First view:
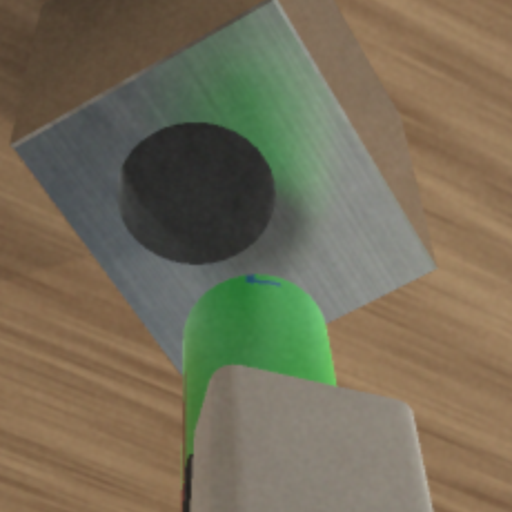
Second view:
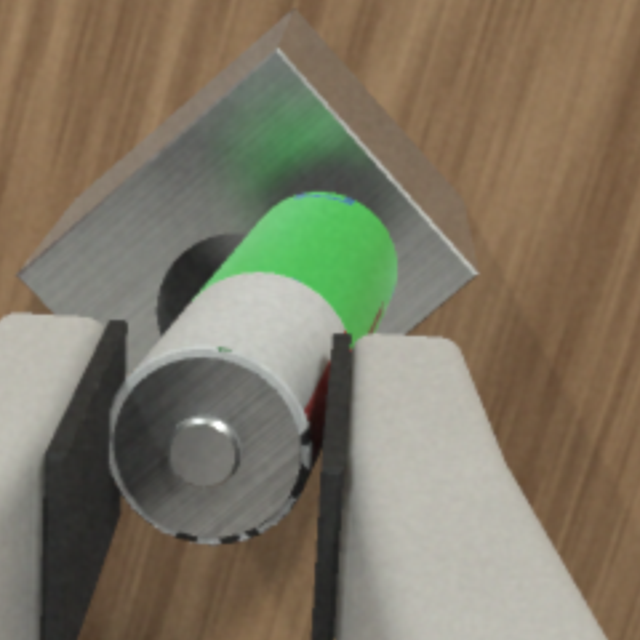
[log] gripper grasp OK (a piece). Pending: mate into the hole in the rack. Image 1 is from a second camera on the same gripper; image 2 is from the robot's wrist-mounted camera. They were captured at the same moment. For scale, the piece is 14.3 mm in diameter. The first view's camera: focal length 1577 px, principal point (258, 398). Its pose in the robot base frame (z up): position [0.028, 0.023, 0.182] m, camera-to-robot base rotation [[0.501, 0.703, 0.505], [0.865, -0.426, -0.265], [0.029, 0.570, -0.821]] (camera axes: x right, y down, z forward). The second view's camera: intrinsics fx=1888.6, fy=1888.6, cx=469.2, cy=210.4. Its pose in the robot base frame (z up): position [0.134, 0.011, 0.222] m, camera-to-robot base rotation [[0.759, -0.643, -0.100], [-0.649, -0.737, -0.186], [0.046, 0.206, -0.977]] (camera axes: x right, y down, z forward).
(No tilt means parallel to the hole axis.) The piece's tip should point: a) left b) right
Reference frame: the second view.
a
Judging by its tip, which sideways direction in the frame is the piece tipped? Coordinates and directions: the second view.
Right
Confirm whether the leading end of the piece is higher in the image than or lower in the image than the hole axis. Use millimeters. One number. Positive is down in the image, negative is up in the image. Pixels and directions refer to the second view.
-7.4
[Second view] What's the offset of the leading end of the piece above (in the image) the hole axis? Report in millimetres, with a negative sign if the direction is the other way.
7.4
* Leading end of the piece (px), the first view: (255, 339)
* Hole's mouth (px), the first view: (196, 195)
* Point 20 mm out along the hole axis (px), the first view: (195, 297)
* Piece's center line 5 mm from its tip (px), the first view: (256, 361)
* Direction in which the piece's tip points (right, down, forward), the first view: [-0.04, -0.46, 0.89]
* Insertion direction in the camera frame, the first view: [-0.03, -0.57, 0.82]
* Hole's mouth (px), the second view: (237, 311)
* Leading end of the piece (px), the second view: (322, 265)
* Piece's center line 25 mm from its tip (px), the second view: (273, 342)
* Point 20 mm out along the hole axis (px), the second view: (221, 369)
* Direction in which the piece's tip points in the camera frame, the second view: [0.08, -0.22, 0.97]
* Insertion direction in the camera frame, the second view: [-0.05, -0.21, 0.98]
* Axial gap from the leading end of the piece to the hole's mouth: 11.4 mm
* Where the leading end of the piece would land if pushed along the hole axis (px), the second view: (325, 238)
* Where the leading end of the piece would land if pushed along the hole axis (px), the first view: (252, 280)
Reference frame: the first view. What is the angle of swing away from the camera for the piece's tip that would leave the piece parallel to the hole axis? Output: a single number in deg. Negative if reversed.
-7
